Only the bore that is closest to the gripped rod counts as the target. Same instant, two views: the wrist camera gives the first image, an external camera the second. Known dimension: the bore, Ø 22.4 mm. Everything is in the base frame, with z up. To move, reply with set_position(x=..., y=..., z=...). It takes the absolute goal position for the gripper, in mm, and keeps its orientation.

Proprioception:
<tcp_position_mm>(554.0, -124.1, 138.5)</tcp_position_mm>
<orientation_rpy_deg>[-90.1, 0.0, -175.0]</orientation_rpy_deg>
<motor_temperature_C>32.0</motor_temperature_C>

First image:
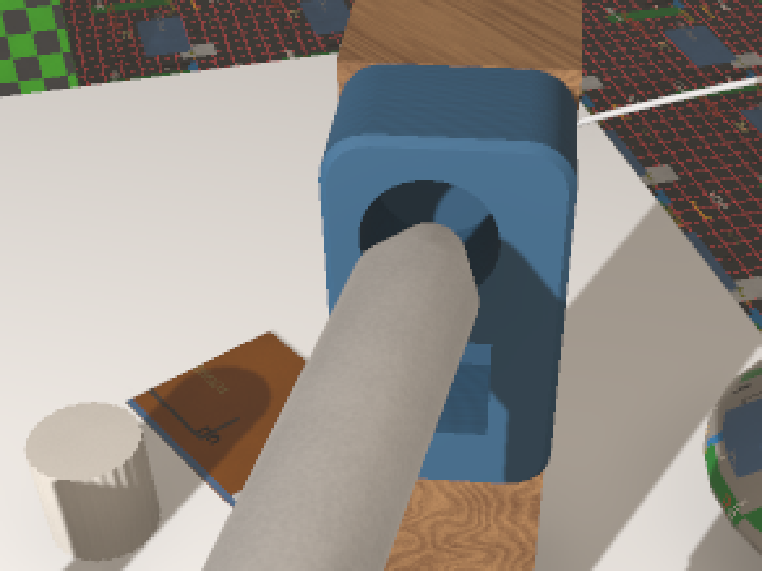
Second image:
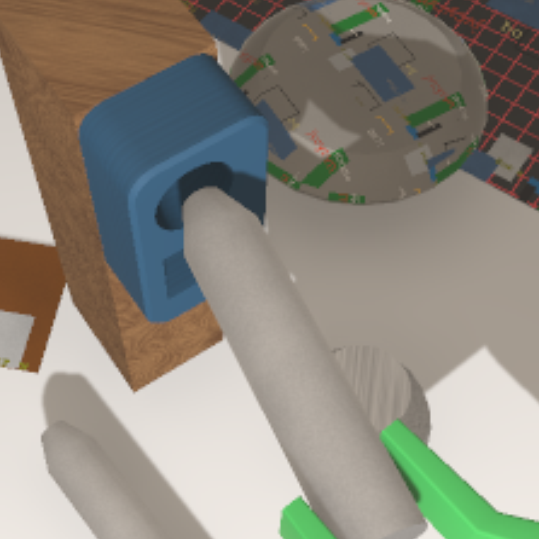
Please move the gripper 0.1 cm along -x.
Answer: set_position(x=553.0, y=-124.1, z=138.5)

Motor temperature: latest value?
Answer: 32.0 C
